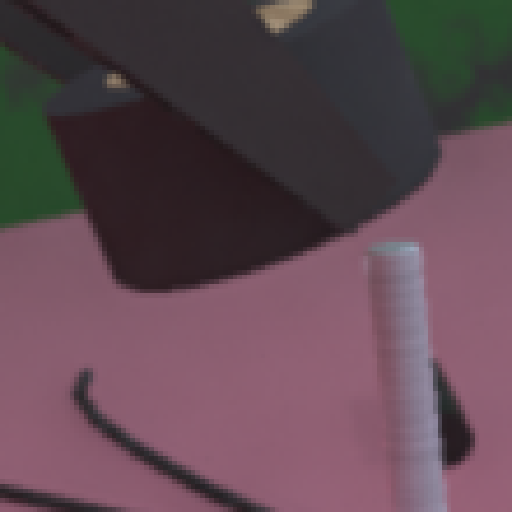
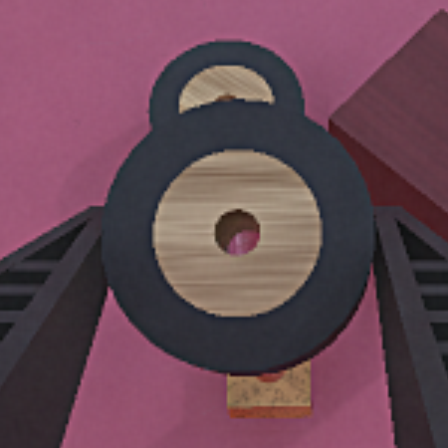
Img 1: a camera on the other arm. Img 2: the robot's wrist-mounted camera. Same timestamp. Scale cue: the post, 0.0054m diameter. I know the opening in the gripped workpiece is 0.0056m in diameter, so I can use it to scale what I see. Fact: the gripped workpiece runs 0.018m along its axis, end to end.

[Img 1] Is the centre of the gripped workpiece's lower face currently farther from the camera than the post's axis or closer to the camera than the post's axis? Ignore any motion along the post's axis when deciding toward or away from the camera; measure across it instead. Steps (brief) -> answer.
Img 1: bottom at [279, 219], post at [391, 247]
Img 2: bottom at [248, 251], post at [247, 190]
Let g be the gap along the axis, d the offset away from img 1's camera, and s the offset to the right in img 1
s ≈ -10.4 mm
In img 1 it looks 3.7 mm out along the axis: 0.98 g + 0.18 d = 3.7
In img 2 it looks -0.9 mm across the axis (right is positive): -0.88 d + 0.47 s = -0.9
Solving: g = 4.6 mm, d = -4.5 mm
Answer: closer
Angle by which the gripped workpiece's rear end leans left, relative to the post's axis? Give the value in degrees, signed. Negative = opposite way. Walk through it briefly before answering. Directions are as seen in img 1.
Bottom at [279, 219]
10 mm back along its center line: [241, 122]
If it were straight, that would be at [267, 115]
The difference has a component of 27.0 px left
At about 10.66 px/mm, that's 27.0 / 10.66 = 2.5 mm
Its rear end leans asin(2.5 / 10) = 14° that way, so its bottom points right
Answer: 14
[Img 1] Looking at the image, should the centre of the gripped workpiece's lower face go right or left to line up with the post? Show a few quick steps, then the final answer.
Bottom at [279, 219], post at [391, 247]
Gap along the axis ≈ 4.7 mm
Pushed straight on, it lands at [285, 267]
Its miss has a component of 108.1 px left
Scale that way ≈ 10.4 px/mm
Offset = 108.1 / 10.4 = 10.4 mm
Answer: right
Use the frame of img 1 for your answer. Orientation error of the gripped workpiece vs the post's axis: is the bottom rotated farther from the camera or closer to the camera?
farther
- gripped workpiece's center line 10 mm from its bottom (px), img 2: [242, 241]
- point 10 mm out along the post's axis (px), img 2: [243, 159]
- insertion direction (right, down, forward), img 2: [0.02, 0.46, 0.89]
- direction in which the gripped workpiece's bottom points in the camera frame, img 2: [0.04, 0.21, 0.98]
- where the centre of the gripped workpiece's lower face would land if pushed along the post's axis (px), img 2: [250, 264]
